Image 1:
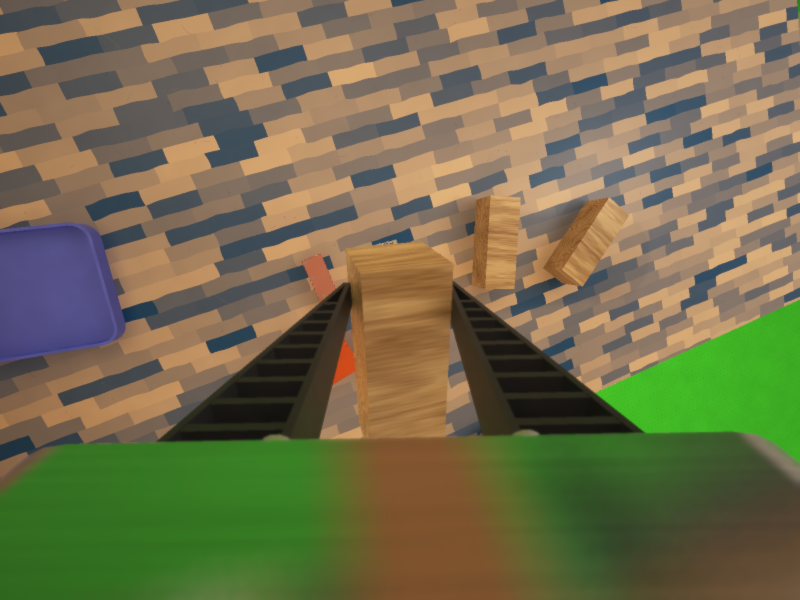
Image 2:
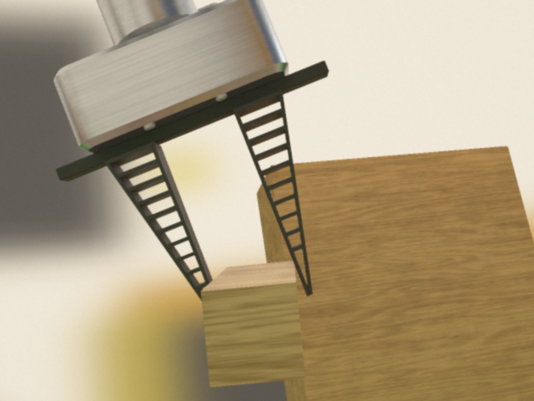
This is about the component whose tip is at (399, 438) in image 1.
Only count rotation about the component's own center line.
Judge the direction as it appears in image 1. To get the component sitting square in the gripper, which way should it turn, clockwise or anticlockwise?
clockwise
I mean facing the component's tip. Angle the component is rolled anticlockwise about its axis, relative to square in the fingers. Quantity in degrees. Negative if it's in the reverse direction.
-16
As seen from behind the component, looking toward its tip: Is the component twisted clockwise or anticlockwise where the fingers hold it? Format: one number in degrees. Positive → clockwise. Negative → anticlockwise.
-16
